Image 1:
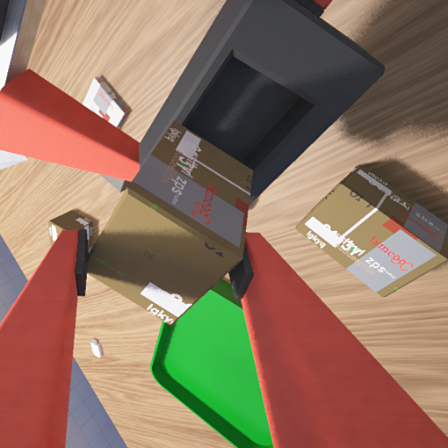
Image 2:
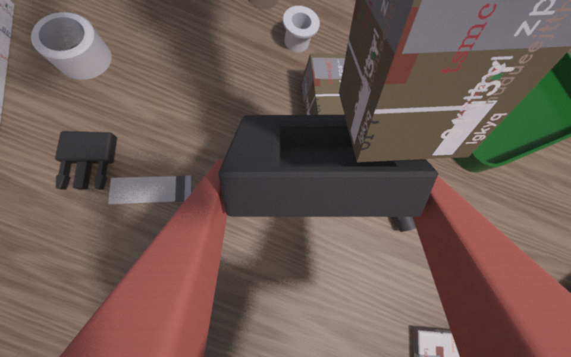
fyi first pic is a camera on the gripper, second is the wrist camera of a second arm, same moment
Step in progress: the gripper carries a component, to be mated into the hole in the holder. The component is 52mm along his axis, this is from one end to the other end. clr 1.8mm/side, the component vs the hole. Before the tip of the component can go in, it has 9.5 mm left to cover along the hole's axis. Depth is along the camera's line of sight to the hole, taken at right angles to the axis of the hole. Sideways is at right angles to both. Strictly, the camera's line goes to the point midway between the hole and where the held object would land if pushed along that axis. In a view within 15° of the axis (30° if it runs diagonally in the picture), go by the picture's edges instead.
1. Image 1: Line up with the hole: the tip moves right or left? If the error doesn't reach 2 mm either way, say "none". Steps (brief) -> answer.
Tip at (188, 180), hole at (239, 130)
Gap along the axis ≈ 9.5 mm
Pushed straight in, it lands at (185, 165)
Its miss has a component of 61.8 px left
Scale that way ≈ 2.96 px/mm
Offset = 61.8 / 2.96 = 20.9 mm
=> right
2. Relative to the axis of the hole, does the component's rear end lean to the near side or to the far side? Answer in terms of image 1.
near side
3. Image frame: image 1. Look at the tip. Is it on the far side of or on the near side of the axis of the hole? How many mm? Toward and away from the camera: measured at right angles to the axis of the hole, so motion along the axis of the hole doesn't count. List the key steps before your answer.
Image 1: tip at (188, 180), hole at (239, 130)
Image 2: tip at (395, 123), hole at (325, 139)
Let g be the gap along the axis, d the offset away from image 1's camera, and s the offset to the right in image 1
s ≈ -20.9 mm
In image 1 it looks 7.6 mm out along the axis: 0.55 g + 0.83 d + 0.11 s = 7.6
In image 2 it looks 6.4 mm out along the axis: 0.91 g + 0.37 d + 0.21 s = 6.4
Solving: g = 9.6 mm, d = 5.6 mm
=> far side, 5.6 mm
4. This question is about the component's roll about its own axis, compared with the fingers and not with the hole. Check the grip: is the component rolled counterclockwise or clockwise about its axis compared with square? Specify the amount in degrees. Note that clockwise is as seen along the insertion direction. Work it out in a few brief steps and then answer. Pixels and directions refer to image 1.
Across its tip, its midline runs from (153, 159) to (222, 201)
Square in the fingers, that would run from (148, 174) to (229, 186)
So it's rolled about 25° clockwise
=> clockwise, 25°
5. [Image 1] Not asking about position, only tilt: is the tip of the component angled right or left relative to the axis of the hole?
right
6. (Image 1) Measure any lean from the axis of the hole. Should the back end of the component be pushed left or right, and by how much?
Right, 12°
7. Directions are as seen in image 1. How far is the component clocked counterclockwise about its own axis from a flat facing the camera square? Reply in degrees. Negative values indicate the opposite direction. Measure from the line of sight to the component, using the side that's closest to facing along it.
-12
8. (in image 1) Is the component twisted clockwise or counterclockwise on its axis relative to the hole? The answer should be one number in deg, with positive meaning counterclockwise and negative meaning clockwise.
+2
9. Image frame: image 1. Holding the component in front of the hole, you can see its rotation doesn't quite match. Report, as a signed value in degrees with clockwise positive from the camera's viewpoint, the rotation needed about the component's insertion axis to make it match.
+2 degrees
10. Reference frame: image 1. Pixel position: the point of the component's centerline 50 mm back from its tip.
(153, 262)
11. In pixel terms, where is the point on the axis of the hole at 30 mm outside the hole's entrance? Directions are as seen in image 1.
(261, 183)
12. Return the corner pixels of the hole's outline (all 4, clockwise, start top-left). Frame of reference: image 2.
(280, 122), (360, 121), (388, 163), (277, 163)
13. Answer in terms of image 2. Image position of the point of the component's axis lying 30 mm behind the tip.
(444, 17)
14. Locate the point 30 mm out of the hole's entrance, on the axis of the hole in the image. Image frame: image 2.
(334, 47)
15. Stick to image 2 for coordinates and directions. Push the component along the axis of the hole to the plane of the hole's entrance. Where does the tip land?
(388, 149)
